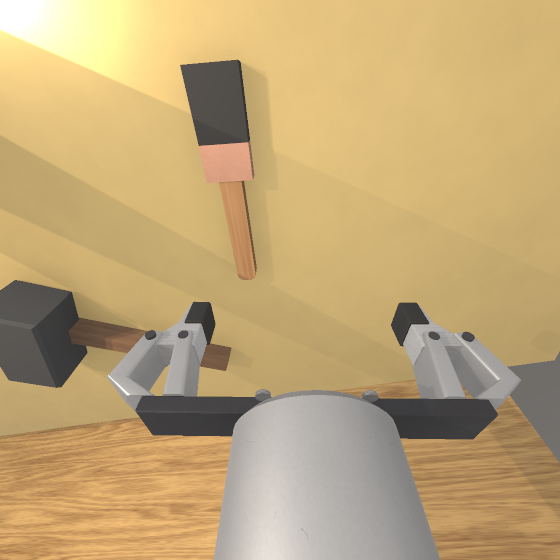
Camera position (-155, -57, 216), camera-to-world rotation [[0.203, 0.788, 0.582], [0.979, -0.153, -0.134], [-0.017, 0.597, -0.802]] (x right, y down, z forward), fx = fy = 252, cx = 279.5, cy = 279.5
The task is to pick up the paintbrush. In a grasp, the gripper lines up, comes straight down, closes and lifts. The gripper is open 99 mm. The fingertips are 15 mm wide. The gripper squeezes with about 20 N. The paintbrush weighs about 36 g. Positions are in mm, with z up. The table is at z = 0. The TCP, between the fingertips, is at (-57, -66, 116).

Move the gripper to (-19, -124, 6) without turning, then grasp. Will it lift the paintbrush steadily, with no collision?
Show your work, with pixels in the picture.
Open fingertips: (197, 272) and (294, 272)
Their height above the table: 6 mm
Way in: clear.
The fingers overlap it by 6 mm from their tips.
Width at the pads: 17 mm
Once gripped, the pads press on it head-on.
Weight: about 36 g
Center of mass: (231, 179), 90 mm horizontally from the middle of where it's gripped
The pads can hold that.
Answer: Yes
